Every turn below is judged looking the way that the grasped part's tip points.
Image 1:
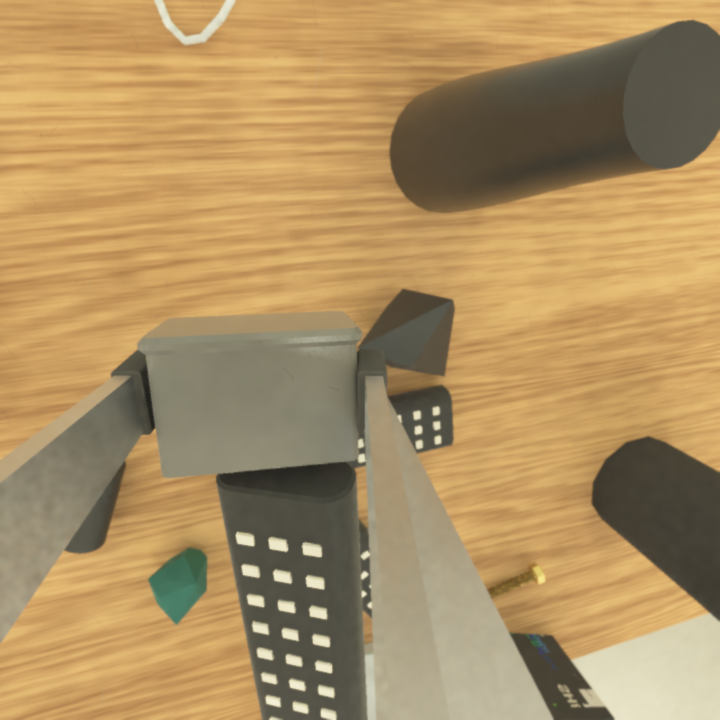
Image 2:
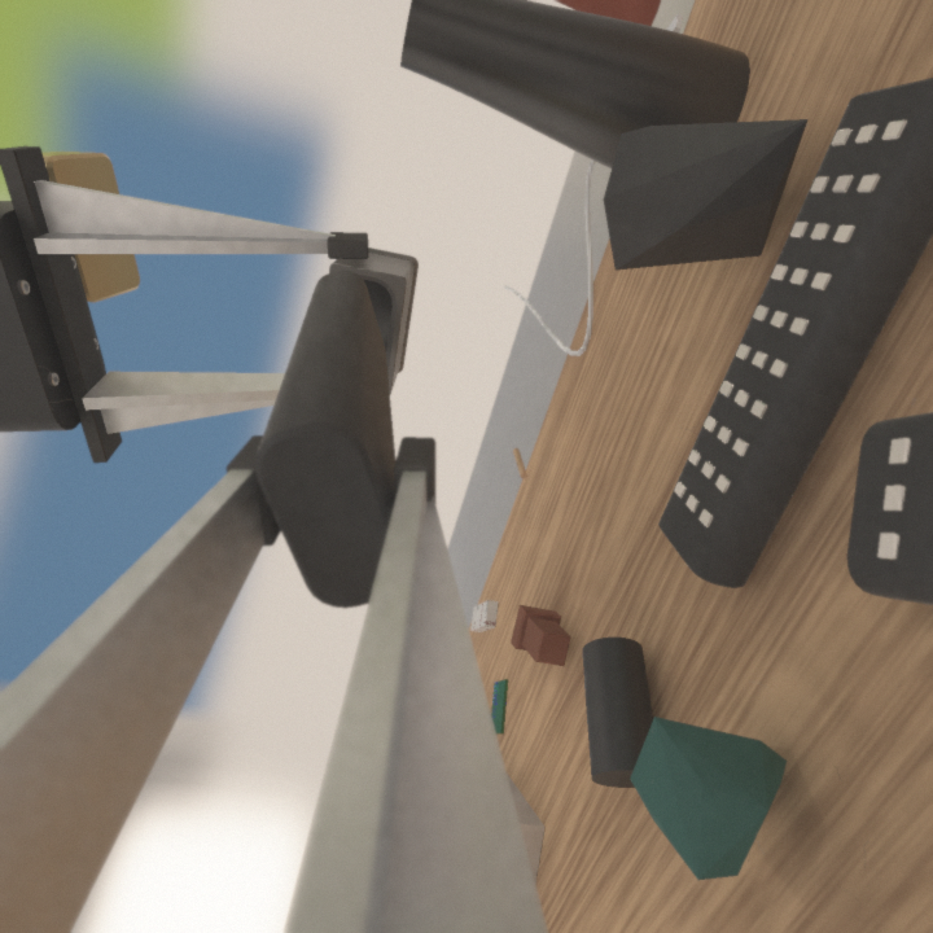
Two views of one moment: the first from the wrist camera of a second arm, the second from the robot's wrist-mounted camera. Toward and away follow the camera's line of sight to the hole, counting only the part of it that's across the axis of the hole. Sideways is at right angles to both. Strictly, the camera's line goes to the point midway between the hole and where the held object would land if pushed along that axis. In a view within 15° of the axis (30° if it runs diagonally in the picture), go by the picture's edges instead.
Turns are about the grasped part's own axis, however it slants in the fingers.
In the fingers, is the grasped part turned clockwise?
No
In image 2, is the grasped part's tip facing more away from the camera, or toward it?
Away
